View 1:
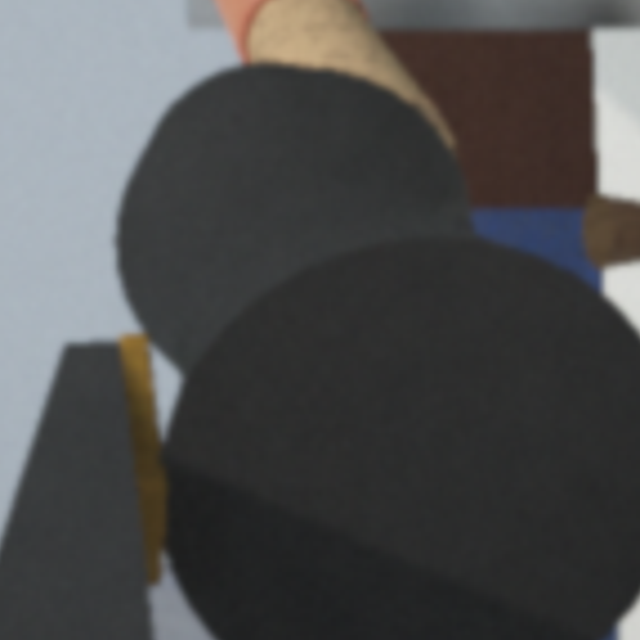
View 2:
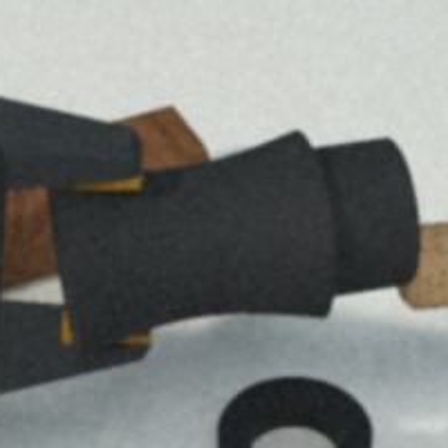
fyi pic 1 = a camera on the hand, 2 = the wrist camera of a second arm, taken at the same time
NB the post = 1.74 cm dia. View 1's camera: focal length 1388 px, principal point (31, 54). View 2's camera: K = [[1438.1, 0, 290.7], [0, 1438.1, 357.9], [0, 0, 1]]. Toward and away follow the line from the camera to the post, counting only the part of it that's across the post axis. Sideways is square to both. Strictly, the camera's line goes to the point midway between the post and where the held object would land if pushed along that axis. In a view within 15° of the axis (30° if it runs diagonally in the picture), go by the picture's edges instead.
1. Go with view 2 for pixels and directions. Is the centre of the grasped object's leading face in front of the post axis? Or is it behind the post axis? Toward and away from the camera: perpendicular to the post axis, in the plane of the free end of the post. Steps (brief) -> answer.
View 2: leading end at (396, 211), post at (401, 268)
View 1: leading end at (264, 184), post at (385, 171)
Let g be the gap along the axis, d the offset away from view 2's camera, and s the offset downward in view 2
s ≈ -11.3 mm
In view 2 it looks 0.0 mm out along the axis: 0.97 g + 0.22 d = 0.0
In view 1 it looks -5.4 mm out along the axis: 0.46 g + 0.88 d - 0.12 s = -5.4
Solving: g = 2.0 mm, d = -8.7 mm
Answer: In front
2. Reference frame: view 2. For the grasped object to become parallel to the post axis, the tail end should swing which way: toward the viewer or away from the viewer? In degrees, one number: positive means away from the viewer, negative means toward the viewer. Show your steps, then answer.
If it were straight, the grasped object would be seen about 77° from end-on
It's seen about 73° from end-on
Its tail end leans 77 - 73 = 4° toward the viewer, so its leading end points away from the viewer
Answer: +4
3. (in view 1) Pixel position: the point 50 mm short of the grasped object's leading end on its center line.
(368, 386)
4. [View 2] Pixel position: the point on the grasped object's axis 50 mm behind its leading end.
(142, 249)
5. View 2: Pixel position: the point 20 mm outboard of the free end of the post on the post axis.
(303, 277)
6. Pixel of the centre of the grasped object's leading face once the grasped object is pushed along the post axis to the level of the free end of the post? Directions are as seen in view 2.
(406, 210)
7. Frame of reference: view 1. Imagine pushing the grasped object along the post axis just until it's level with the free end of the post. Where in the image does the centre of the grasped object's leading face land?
(261, 177)
